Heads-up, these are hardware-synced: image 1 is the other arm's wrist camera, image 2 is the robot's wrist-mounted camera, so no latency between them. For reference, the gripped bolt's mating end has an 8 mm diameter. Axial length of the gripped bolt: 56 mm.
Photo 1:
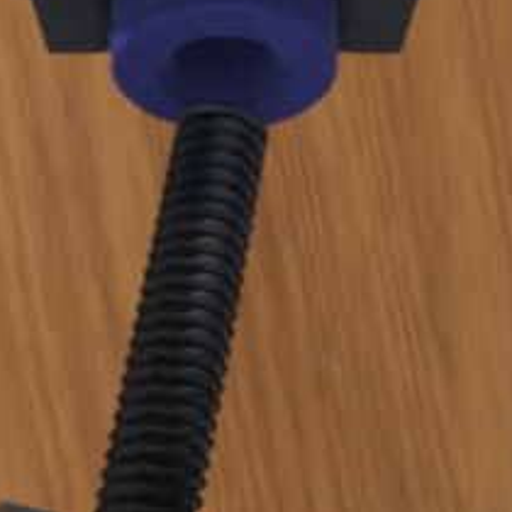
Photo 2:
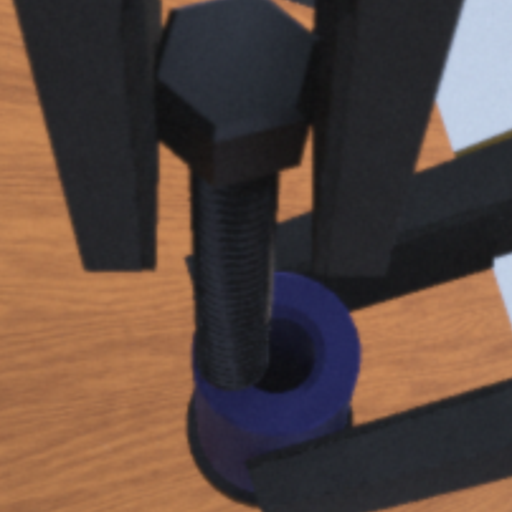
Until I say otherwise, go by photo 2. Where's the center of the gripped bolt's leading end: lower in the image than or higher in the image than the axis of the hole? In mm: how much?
1.3 mm lower

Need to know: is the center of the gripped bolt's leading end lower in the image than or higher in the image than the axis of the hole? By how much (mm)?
1.3 mm lower
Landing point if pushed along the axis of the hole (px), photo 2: [232, 364]
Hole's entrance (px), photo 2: [276, 352]
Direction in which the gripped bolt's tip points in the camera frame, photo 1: [0.16, -0.87, 0.47]
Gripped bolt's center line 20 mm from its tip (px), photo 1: [181, 339]
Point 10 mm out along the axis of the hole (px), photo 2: [278, 327]
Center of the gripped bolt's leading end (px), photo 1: [223, 127]
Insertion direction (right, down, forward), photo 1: [0.00, -0.91, 0.42]
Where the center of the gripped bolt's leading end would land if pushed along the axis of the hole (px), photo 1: [223, 106]

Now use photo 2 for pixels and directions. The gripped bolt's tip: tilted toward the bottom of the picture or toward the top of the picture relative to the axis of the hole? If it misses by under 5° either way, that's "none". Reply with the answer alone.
Down

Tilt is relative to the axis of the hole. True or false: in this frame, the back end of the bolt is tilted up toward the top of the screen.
True
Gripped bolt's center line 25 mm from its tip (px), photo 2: [233, 247]

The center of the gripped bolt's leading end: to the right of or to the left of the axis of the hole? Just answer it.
Left

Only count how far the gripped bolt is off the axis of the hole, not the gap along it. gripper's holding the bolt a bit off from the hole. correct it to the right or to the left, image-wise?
to the right
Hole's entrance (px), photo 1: [224, 74]
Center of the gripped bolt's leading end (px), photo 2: [232, 359]
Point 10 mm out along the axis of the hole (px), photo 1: [224, 182]
